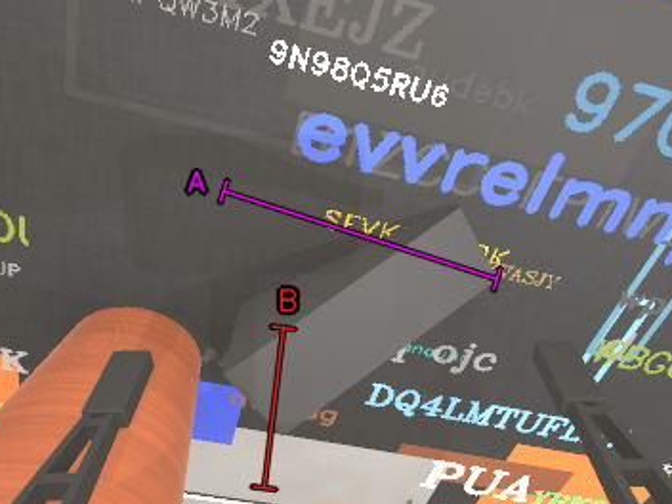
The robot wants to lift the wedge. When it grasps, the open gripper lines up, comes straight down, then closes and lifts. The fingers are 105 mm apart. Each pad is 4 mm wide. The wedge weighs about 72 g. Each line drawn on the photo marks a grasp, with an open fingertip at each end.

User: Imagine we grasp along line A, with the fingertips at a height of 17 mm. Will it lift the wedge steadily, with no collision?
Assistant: No
